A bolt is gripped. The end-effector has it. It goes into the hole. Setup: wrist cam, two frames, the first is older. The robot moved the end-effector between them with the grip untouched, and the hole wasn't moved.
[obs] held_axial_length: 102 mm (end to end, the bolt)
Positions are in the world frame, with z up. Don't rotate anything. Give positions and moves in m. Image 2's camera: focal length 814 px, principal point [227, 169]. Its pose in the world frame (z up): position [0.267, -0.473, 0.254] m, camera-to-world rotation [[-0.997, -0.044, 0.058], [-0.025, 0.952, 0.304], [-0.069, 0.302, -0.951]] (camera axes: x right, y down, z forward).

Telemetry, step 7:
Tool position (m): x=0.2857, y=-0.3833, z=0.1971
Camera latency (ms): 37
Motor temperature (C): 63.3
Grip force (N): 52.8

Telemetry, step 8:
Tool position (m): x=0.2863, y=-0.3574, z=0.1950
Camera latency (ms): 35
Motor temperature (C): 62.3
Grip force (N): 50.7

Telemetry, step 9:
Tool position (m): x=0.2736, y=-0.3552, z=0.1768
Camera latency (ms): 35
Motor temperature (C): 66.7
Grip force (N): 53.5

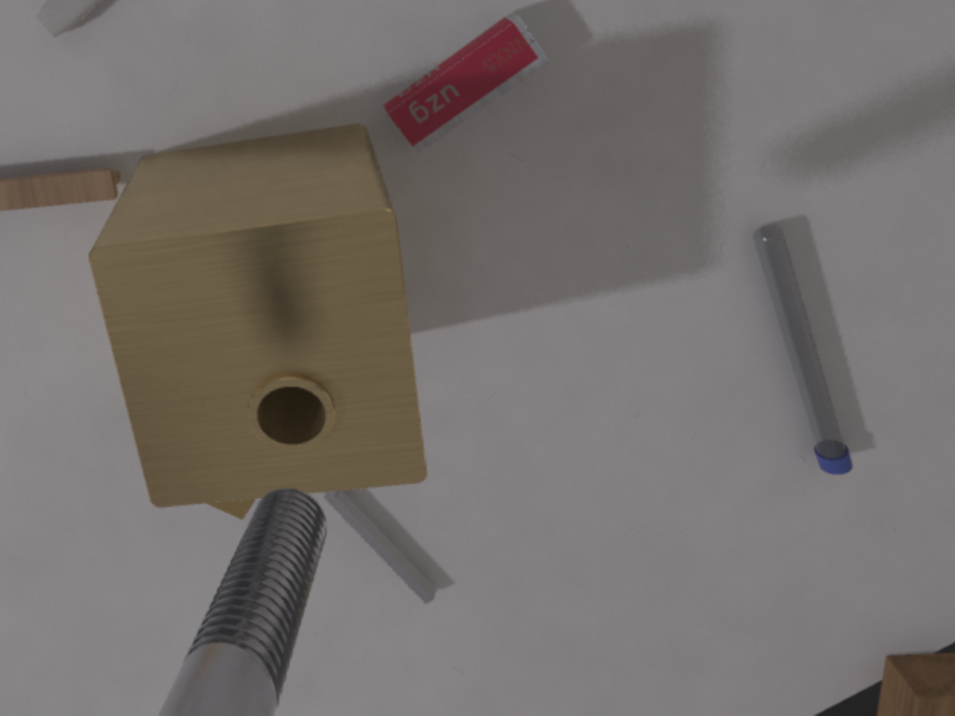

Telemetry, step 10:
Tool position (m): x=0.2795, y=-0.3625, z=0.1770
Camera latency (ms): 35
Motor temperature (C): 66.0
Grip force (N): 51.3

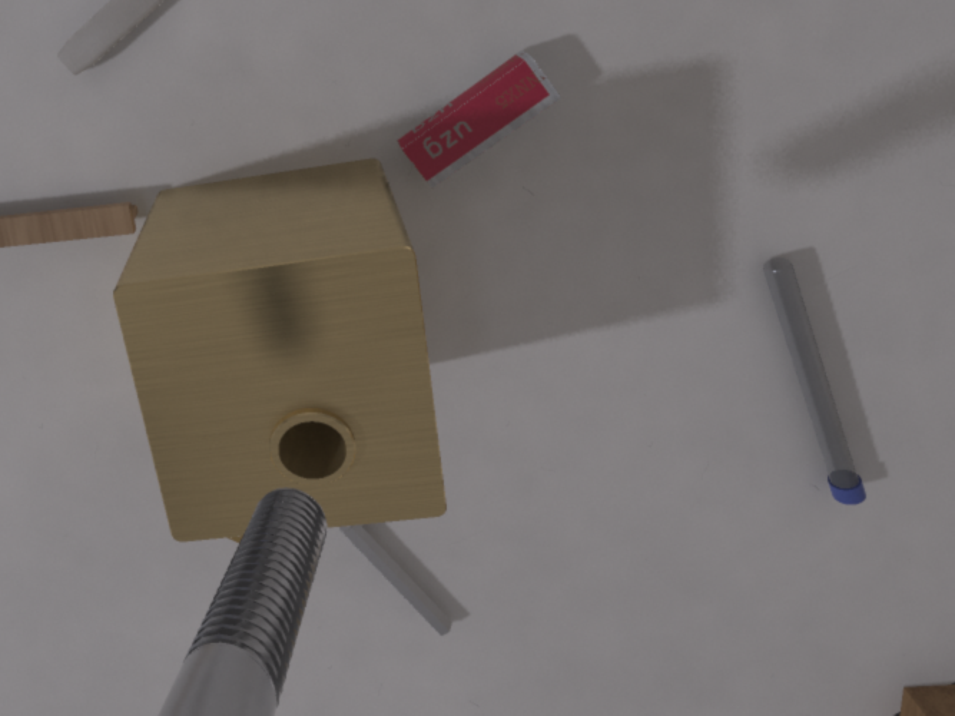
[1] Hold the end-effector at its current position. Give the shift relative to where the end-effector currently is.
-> x=0.0000, y=0.0000, z=0.0000
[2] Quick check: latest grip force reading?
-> 51.3 N
